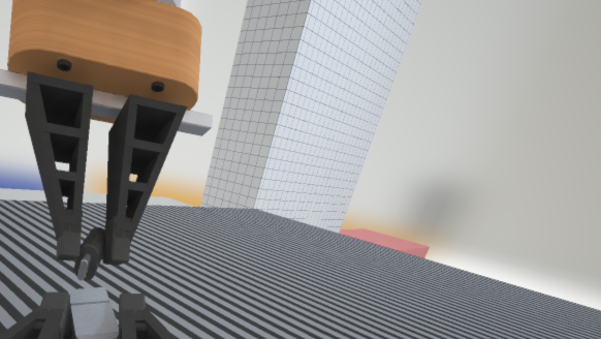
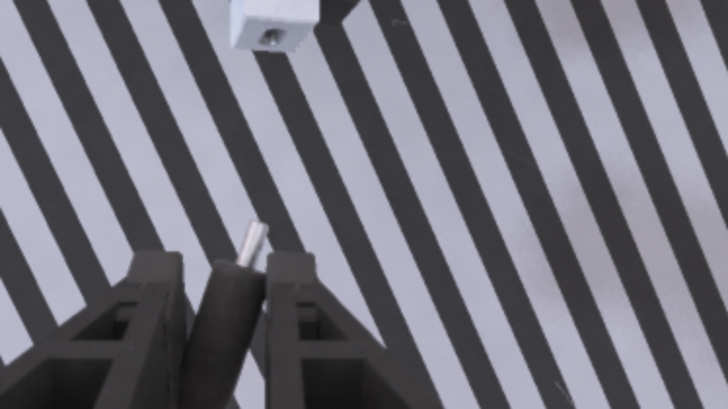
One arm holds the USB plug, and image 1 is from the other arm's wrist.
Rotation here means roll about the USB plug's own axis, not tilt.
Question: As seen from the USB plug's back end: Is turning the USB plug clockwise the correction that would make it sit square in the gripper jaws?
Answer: yes

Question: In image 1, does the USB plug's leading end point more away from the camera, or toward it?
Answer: toward
